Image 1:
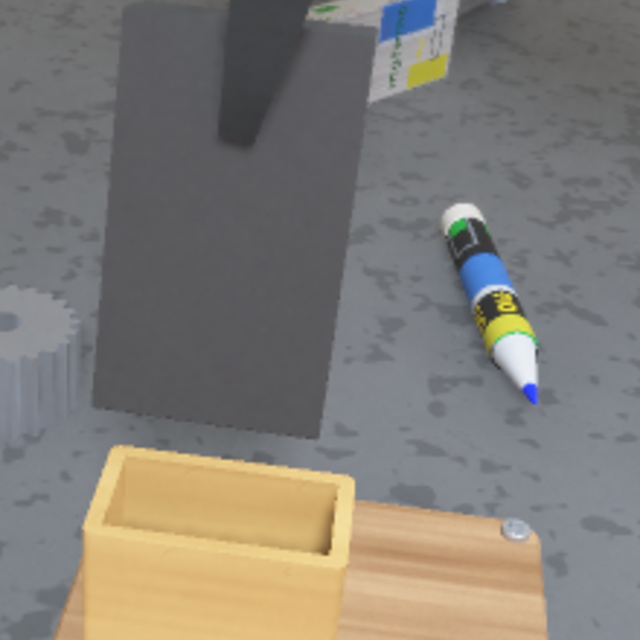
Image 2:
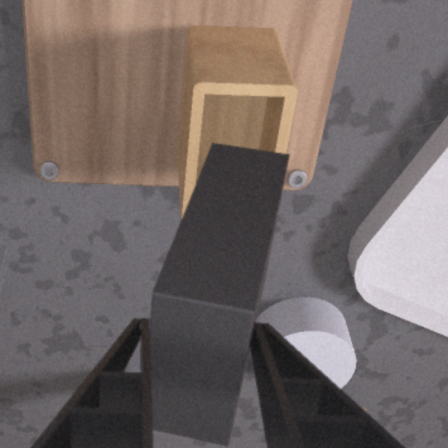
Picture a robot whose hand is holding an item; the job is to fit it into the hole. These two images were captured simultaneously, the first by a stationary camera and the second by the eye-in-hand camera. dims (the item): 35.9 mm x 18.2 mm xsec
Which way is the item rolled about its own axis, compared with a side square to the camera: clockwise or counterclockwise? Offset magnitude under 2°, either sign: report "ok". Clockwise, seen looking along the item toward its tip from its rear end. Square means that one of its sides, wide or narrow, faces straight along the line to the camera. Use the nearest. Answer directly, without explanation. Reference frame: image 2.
Counterclockwise
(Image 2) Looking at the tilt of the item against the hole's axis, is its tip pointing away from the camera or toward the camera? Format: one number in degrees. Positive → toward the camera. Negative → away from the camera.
-5
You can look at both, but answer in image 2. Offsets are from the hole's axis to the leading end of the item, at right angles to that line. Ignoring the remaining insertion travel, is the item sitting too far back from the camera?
Yes.
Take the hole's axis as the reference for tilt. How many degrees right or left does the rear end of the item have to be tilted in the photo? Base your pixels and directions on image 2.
13° right.
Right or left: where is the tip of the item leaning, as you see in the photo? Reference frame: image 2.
right
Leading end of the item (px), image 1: [211, 405]
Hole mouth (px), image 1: [223, 503]
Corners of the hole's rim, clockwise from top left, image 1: [125, 455], [338, 484], [330, 556], [101, 524]
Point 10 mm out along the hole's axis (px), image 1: [227, 455]
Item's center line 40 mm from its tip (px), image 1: [239, 157]
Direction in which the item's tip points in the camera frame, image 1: [-0.10, 0.93, 0.35]
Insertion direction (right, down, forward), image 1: [-0.06, 0.82, 0.57]
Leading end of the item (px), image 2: [240, 214]
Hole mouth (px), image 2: [235, 164]
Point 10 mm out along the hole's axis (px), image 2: [238, 183]
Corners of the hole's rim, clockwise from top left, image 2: [204, 94], [285, 96], [261, 225], [191, 223]
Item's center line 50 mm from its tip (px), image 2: [203, 341]
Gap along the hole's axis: 19.4 mm
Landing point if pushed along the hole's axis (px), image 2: [234, 175]
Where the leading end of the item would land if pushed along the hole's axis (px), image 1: [204, 501]
